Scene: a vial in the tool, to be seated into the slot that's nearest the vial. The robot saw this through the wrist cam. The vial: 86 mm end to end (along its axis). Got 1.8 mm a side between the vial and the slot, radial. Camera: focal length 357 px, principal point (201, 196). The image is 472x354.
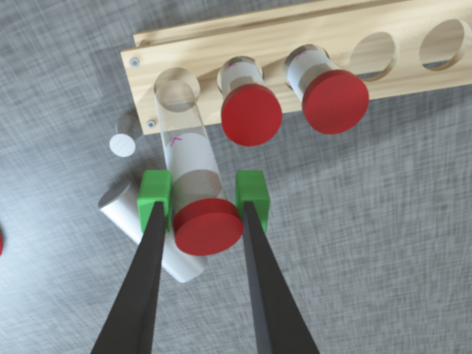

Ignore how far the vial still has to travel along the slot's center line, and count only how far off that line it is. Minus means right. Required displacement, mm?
-0.9 mm
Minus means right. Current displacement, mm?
0.9 mm
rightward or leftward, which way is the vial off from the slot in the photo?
leftward
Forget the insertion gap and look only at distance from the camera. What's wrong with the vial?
Too far from the camera.
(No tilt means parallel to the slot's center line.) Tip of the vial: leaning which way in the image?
Left
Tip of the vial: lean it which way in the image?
Right
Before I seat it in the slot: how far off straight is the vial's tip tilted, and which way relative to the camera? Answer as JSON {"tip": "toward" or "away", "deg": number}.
{"tip": "toward", "deg": 9}
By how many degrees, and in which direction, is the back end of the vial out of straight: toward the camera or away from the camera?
9°, away from the camera
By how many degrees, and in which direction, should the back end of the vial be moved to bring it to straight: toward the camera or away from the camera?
9°, toward the camera
